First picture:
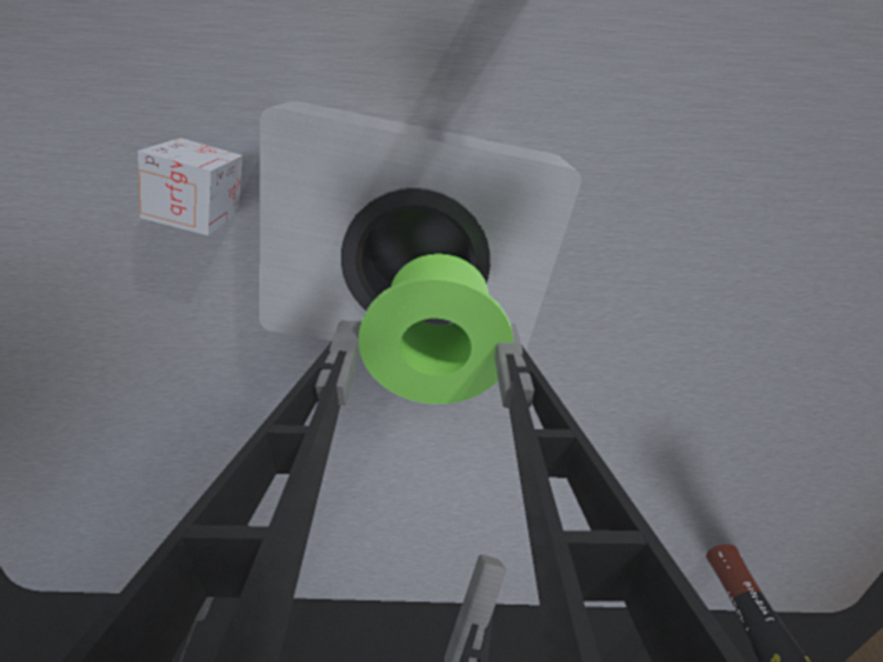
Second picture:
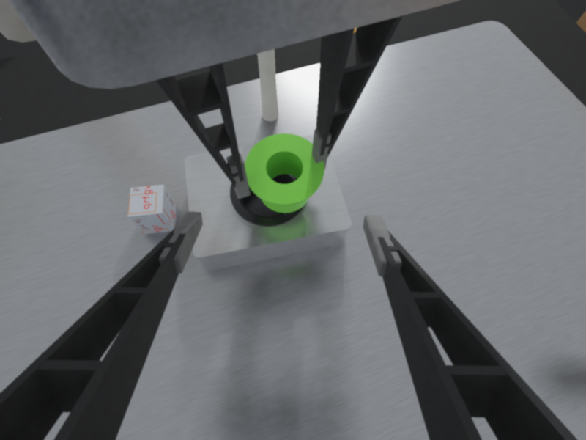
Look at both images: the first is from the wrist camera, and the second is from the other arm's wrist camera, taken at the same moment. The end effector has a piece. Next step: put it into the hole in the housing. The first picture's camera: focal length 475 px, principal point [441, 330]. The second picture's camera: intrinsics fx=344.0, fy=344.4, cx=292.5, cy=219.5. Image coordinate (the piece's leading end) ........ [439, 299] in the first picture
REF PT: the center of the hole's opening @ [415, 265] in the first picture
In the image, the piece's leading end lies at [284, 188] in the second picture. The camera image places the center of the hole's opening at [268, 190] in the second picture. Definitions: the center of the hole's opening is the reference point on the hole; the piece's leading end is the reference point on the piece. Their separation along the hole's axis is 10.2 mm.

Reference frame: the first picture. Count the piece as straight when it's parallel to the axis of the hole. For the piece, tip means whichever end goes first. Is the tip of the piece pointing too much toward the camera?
Yes
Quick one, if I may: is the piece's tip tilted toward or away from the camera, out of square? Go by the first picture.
Toward
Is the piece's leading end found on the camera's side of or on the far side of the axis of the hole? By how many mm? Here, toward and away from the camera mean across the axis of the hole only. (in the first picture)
far side, 8.4 mm
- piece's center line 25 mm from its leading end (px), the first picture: [436, 340]
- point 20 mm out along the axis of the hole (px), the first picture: [412, 287]
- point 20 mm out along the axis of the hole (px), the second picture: [267, 174]
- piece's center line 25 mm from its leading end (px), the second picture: [284, 170]
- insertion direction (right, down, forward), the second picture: [-0.01, 0.44, 0.90]
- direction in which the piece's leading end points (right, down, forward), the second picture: [-0.01, 0.35, 0.94]
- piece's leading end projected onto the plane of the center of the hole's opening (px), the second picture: [285, 196]
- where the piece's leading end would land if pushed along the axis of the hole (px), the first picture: [439, 287]
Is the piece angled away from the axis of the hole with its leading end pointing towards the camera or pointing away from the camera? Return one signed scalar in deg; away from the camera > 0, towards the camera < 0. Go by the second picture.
6
